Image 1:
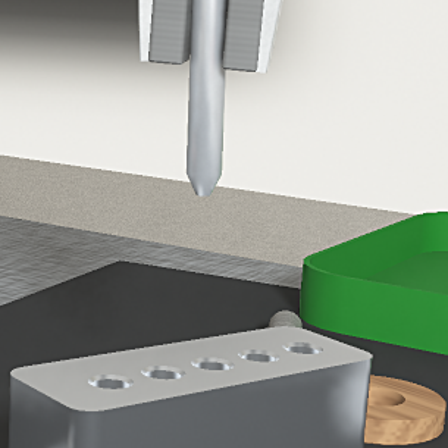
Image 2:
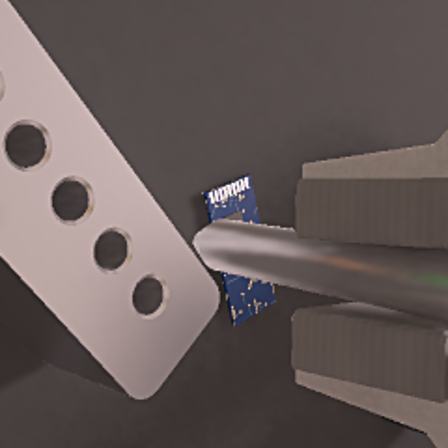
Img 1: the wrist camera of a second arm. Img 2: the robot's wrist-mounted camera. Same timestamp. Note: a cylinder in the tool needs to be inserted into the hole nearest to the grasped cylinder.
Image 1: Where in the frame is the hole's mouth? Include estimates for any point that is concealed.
(212, 363)
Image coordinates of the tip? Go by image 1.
(203, 195)
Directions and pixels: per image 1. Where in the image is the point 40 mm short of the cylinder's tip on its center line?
(209, 25)
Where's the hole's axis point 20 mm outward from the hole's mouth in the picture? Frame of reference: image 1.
(218, 285)
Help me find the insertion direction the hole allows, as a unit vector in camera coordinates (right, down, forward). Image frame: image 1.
[-0.06, 0.97, 0.22]
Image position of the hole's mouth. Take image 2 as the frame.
(73, 200)
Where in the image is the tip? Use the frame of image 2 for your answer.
(201, 241)
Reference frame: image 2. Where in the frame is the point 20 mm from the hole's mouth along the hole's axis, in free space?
(127, 205)
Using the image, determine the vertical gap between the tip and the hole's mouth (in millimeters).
42 mm
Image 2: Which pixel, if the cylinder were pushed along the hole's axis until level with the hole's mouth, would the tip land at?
(73, 224)
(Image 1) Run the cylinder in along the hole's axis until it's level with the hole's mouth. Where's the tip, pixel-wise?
(192, 362)
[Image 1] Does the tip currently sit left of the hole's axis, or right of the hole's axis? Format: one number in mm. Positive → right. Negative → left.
-5
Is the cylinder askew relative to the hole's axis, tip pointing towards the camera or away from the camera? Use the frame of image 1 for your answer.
Towards
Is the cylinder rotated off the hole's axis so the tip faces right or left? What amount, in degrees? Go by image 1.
Right, 1.7°
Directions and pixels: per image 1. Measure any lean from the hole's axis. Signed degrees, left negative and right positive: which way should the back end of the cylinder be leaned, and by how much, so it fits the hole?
+1.7°
